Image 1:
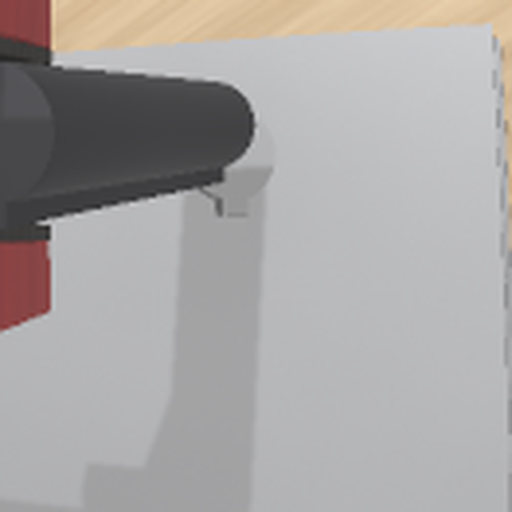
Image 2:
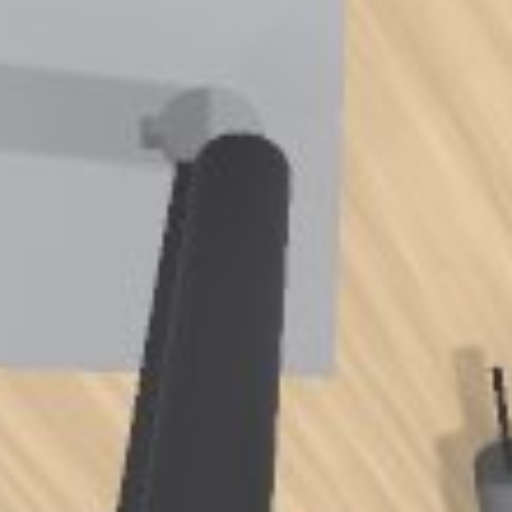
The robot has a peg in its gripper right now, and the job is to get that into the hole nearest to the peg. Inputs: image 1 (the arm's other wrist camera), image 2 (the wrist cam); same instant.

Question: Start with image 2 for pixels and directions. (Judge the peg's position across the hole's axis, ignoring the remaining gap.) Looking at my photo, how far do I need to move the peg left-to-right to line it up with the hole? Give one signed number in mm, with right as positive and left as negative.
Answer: -4 mm
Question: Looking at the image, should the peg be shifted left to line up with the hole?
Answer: Yes
